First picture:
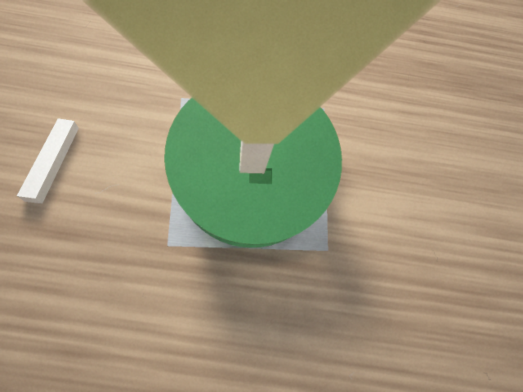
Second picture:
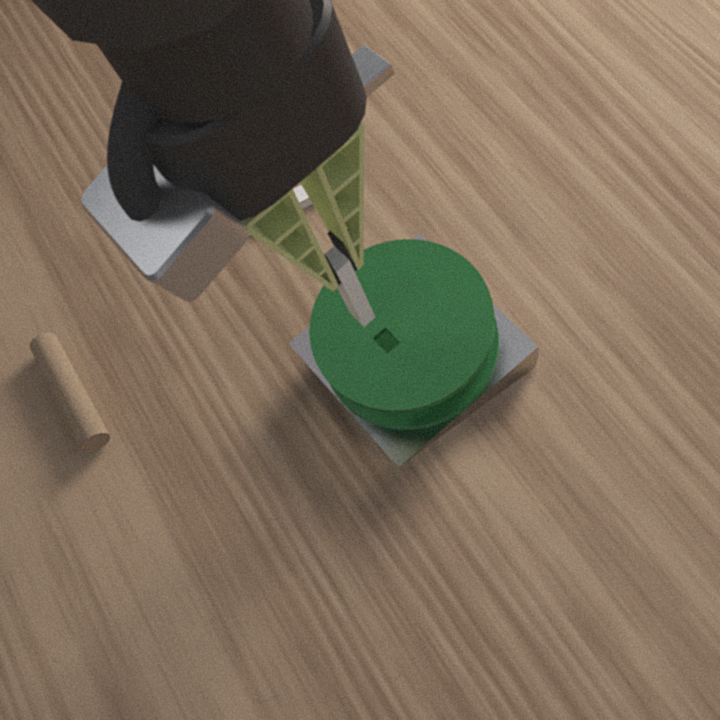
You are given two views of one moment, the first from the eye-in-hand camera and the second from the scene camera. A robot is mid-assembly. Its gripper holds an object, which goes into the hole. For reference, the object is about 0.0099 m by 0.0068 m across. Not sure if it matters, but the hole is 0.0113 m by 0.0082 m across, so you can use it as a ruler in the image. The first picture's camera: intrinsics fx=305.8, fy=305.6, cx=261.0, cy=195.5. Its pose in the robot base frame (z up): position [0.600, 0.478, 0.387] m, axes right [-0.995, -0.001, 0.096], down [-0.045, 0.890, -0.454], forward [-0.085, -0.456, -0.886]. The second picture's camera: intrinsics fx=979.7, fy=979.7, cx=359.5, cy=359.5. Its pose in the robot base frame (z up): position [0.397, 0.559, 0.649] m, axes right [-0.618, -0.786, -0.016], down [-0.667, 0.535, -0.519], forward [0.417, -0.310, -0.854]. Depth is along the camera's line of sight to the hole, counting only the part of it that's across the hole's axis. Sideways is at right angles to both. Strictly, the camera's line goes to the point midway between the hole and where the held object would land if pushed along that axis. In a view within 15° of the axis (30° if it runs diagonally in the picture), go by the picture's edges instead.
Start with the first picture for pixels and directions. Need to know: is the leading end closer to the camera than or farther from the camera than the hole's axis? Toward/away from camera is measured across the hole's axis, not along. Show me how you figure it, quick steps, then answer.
The first picture: leading end at [252, 165], hole at [260, 175]
The second picture: leading end at [362, 315], hole at [386, 340]
Let g be the gap along the axis, d the offset away from the first picture's camera, and s the offset to the right in the first picture
s ≈ -4.9 mm
In the first picture it looks 3.1 mm out along the axis: 0.3 g + 0.95 d + 0.05 s = 3.1
In the second picture it looks 14.9 mm out along the axis: 0.43 g + 0.08 d - 0.9 s = 14.9
Solving: g = 25.2 mm, d = -4.4 mm
=> closer
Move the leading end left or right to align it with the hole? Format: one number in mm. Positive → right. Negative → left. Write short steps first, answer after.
Leading end at [252, 165], hole at [260, 175]
Gap along the axis ≈ 24.9 mm
Pushed straight in, it lands at [248, 181]
Its miss has a component of 10.1 px left
Scale that way ≈ 2.04 px/mm
Offset = 10.1 / 2.04 = 5.0 mm
=> 5.0
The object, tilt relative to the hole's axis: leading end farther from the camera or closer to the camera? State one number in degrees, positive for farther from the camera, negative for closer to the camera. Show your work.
If it were straight, the object would be seen about 19° from end-on
It's seen about 19° from end-on
Its back end leans 19 - 19 = 0°
=> 0
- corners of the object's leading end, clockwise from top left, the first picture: [240, 156], [264, 157], [264, 173], [239, 172]
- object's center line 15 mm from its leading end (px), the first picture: [254, 151]
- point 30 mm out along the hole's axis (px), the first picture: [267, 153]
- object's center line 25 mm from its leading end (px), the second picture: [350, 290]
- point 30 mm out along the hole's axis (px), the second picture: [374, 313]
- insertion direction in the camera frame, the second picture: [0.21, 0.37, 0.90]
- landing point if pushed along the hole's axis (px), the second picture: [373, 336]
